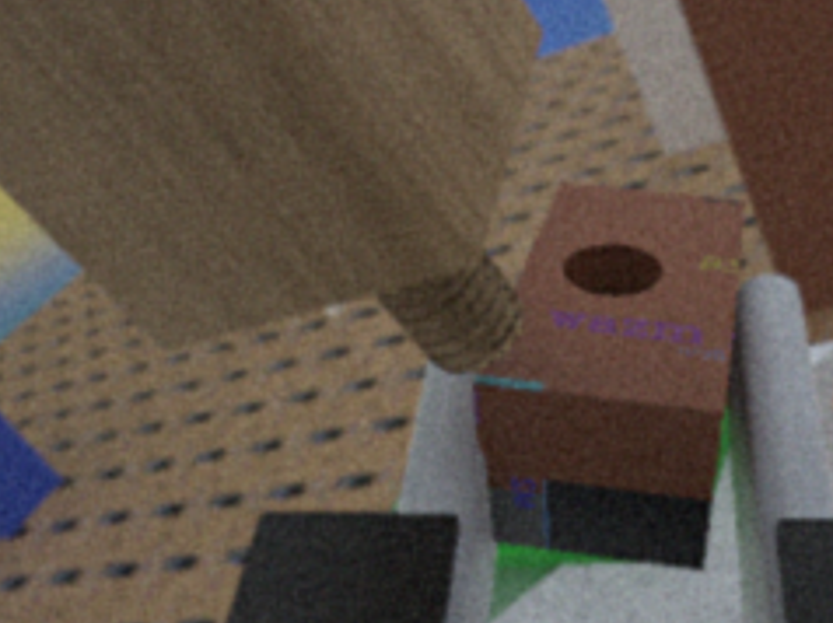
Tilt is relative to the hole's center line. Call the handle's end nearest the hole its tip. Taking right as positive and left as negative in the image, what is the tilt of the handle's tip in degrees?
27°

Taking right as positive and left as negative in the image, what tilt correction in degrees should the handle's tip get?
-27°

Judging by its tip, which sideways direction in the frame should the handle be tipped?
Left

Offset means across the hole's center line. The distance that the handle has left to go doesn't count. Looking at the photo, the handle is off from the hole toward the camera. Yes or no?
Yes

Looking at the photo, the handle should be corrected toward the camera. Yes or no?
No

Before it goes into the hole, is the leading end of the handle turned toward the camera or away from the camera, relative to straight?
away

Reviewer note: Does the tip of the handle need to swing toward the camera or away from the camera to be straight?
The tip needs to swing 9° toward the camera.

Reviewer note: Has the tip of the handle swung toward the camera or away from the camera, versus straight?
The tip has swung 9° away from the camera.

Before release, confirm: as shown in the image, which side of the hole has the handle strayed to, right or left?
Left

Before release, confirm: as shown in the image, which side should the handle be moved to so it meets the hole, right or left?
Right
